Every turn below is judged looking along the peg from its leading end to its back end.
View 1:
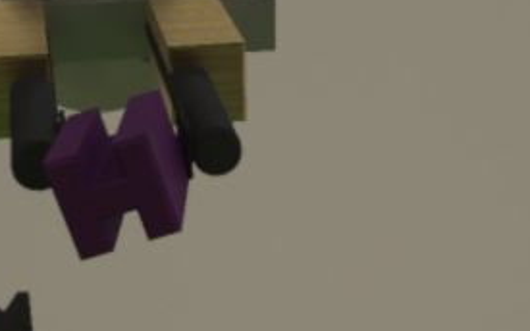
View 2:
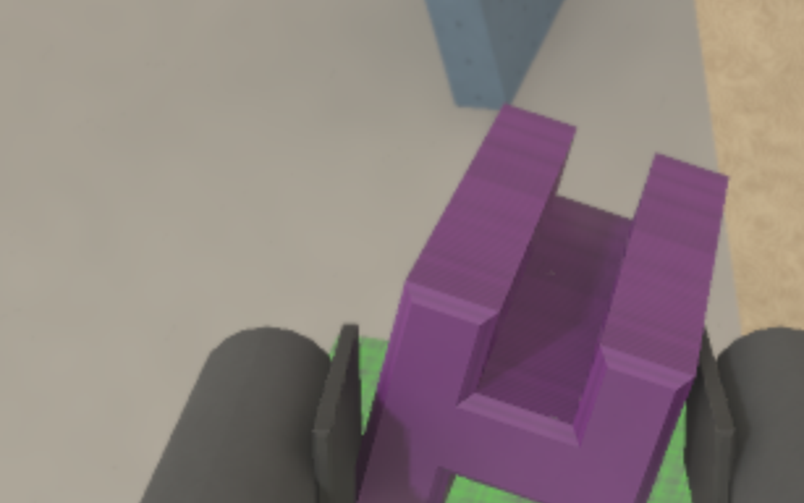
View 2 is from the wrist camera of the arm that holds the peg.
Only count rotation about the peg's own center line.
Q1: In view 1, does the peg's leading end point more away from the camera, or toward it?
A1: Toward

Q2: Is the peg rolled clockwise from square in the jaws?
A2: No
